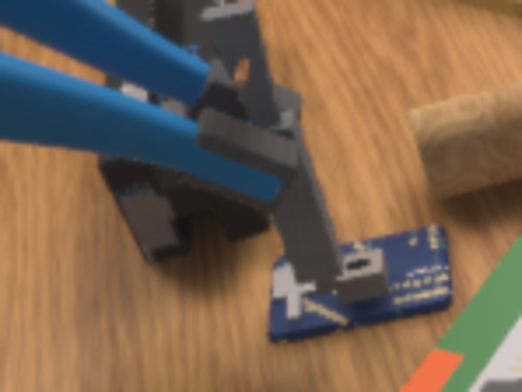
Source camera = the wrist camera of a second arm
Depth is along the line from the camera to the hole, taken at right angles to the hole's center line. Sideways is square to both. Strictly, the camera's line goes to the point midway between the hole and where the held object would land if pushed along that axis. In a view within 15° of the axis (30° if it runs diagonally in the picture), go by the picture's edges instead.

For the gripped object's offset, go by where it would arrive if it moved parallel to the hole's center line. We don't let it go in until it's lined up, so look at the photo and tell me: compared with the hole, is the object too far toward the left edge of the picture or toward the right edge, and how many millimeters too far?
Toward the left edge, 7.1 mm
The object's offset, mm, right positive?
-7.1 mm
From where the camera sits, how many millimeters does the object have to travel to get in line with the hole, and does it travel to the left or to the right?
7.1 mm, to the right
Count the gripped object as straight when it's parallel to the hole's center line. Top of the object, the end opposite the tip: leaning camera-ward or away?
Away
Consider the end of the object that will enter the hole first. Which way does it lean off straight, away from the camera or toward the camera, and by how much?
Toward the camera, 4.3°
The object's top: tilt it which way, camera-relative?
Toward the camera.
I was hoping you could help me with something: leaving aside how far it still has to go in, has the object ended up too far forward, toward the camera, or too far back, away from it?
forward
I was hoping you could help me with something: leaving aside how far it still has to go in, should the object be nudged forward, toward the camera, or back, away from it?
back
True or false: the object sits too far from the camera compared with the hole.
False
